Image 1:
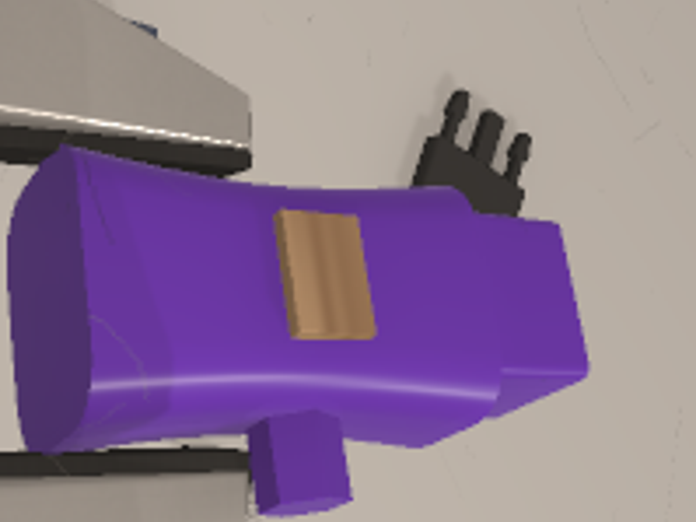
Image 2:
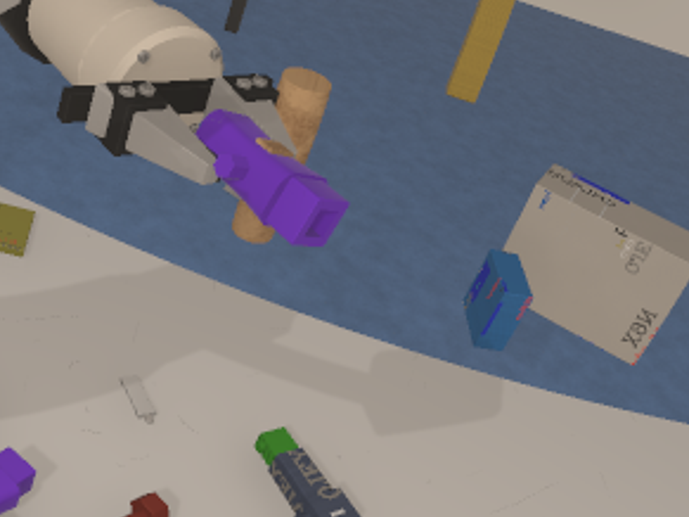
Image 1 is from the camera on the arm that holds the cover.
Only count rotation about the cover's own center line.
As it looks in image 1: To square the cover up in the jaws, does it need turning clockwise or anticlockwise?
clockwise
